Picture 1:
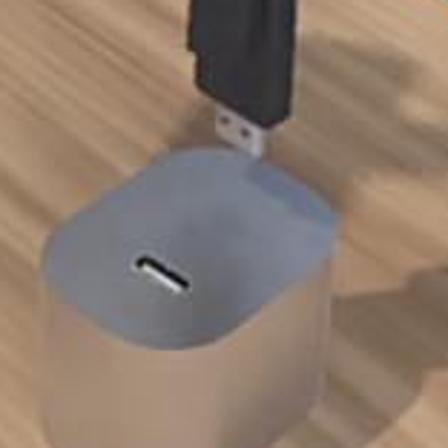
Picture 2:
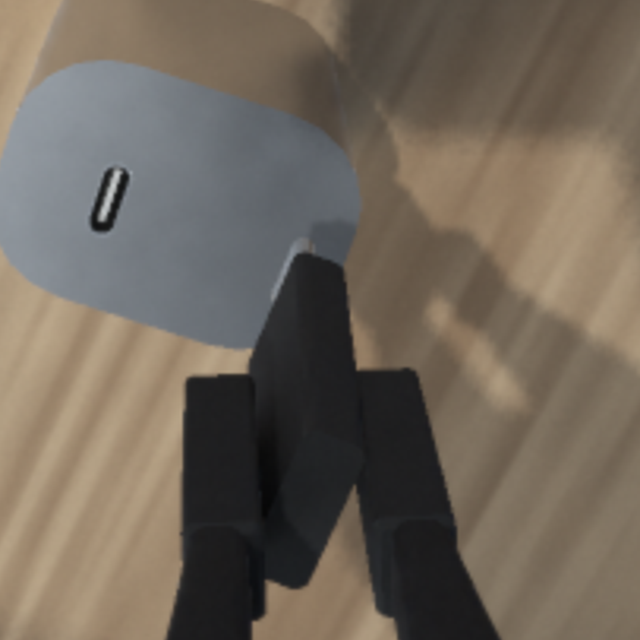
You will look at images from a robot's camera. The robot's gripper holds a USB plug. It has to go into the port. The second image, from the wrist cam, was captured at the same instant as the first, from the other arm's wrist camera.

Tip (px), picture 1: (240, 141)
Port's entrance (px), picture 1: (162, 273)
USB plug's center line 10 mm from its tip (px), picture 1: (242, 84)
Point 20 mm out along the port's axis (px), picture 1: (168, 154)
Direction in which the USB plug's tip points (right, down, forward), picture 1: [0.00, 0.85, 0.52]
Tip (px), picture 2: (293, 270)
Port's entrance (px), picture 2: (109, 199)
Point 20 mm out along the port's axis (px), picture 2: (84, 324)
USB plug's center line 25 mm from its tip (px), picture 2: (303, 465)
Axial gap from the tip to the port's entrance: 8 mm
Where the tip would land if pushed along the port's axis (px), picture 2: (289, 221)
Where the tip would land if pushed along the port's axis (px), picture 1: (236, 189)
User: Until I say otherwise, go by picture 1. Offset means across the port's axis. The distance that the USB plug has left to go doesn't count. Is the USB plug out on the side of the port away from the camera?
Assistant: Yes
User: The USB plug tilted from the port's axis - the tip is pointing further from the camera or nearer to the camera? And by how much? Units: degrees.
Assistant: Further, 1 degree
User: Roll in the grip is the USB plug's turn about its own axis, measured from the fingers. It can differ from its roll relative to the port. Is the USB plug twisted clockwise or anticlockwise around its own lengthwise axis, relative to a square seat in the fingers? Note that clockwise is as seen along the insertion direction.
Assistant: Clockwise
